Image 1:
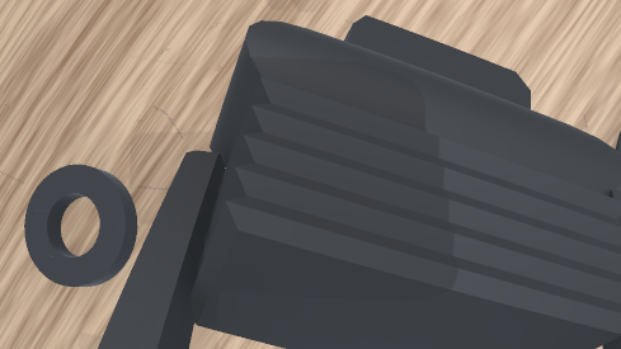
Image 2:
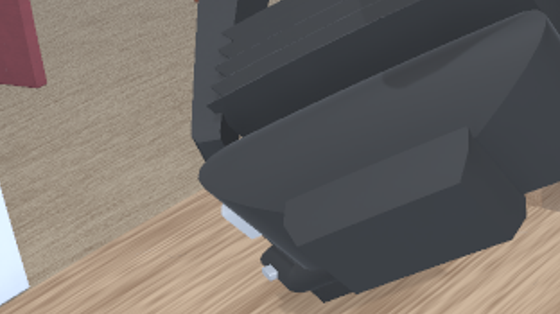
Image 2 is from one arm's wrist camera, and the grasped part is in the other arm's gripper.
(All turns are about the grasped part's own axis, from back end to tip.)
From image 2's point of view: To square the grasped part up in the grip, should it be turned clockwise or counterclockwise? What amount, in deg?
21° clockwise
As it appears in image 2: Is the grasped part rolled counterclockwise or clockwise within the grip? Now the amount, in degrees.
21° counterclockwise
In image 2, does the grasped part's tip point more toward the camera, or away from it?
toward
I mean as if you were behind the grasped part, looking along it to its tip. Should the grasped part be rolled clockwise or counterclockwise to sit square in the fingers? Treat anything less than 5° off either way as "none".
counterclockwise
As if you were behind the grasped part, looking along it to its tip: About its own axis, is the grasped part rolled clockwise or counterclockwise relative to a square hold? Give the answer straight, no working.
clockwise
